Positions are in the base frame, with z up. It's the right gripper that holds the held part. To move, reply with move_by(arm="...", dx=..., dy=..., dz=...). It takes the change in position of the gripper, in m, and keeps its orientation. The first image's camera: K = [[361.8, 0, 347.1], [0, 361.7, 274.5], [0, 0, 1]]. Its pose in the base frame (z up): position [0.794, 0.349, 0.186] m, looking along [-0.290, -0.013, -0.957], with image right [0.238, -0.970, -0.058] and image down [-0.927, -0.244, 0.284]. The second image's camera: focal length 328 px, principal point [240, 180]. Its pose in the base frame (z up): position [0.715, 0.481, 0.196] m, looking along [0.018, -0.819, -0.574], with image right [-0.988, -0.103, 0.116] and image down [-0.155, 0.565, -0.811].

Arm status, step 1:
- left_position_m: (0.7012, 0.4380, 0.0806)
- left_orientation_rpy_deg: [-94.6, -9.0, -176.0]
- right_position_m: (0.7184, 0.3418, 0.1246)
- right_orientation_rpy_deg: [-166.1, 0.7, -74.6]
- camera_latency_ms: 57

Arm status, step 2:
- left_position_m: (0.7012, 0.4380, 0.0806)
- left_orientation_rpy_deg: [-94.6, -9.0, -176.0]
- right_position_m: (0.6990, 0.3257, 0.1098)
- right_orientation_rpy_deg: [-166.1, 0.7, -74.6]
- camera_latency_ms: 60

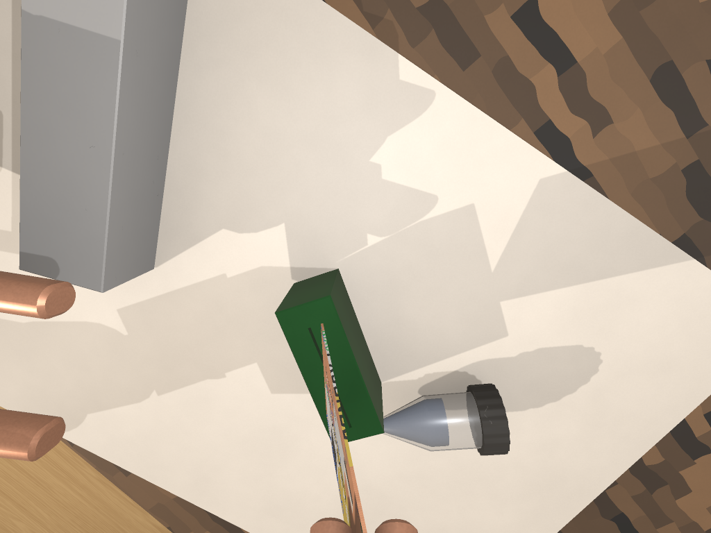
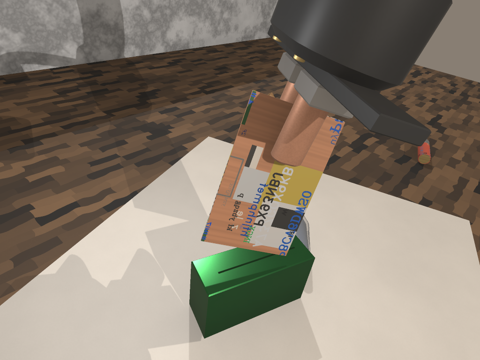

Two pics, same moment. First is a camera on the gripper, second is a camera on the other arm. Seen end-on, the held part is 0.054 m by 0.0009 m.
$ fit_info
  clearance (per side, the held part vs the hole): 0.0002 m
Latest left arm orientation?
[-94.6, -9.0, -176.0]

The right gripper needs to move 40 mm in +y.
move_by(arm="right", dx=0.0000, dy=0.0400, dz=0.0000)
